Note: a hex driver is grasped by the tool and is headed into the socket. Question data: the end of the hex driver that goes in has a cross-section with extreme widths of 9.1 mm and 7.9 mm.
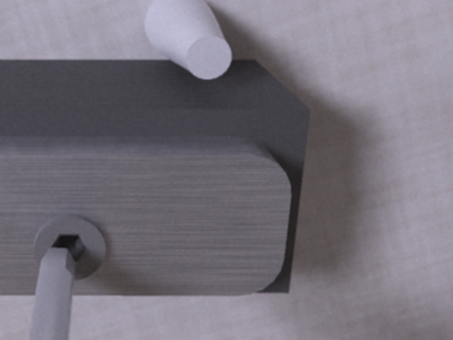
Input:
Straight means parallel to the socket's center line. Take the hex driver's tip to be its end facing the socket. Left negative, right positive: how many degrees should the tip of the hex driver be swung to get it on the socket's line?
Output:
-6.1°
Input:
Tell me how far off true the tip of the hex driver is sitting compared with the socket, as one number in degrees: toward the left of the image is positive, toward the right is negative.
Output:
-6.1°
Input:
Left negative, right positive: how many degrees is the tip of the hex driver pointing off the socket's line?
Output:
6.1°
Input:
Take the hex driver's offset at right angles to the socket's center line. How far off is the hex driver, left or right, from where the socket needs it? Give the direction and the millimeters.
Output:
3.3 mm left
